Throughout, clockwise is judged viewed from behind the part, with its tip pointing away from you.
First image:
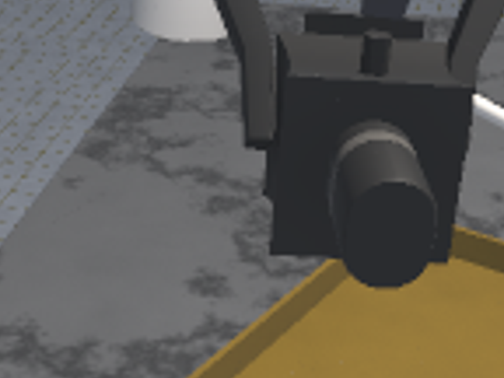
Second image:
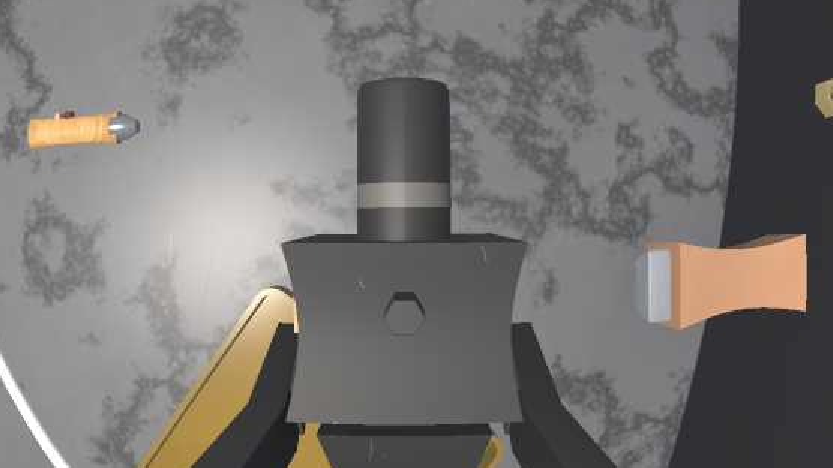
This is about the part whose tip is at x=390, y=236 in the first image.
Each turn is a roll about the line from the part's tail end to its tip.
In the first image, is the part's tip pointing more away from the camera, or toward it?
Toward
